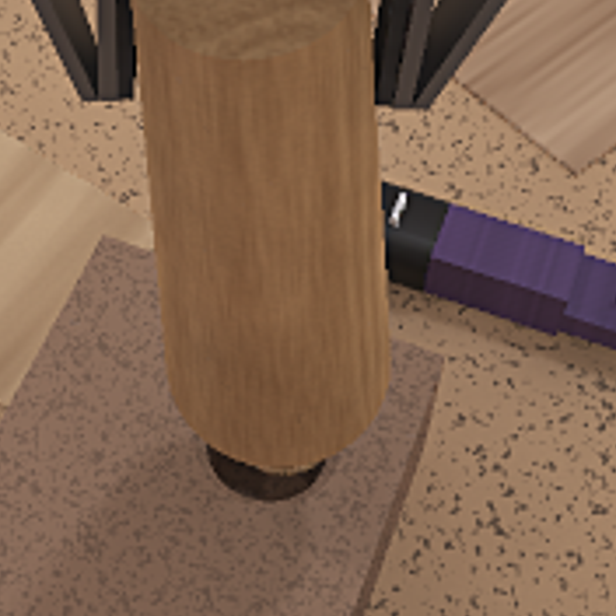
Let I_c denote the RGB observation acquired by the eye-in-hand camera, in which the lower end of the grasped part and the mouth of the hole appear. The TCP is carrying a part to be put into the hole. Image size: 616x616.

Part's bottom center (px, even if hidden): (282, 420)
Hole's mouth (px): (267, 439)
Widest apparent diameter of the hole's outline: 122 px
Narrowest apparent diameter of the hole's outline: 109 px
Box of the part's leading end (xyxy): [229, 370, 335, 472]
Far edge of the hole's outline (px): (271, 385)
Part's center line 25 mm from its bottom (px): (277, 354)
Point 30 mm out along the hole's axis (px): (274, 328)
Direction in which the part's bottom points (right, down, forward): [0.12, 0.52, 0.85]
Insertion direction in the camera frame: [0.04, 0.65, 0.76]
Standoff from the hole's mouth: 0.0093 m
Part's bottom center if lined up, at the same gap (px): (269, 407)
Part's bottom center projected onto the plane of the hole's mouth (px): (279, 451)
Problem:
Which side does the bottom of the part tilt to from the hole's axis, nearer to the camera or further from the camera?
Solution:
Further
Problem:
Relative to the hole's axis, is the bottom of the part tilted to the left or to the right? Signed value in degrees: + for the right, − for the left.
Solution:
3
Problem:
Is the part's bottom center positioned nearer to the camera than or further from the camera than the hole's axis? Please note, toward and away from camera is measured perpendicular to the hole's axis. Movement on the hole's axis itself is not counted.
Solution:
Nearer
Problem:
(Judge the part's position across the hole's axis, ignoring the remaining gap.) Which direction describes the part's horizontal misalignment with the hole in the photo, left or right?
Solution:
Right
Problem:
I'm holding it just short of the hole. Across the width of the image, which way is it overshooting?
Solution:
To the right.
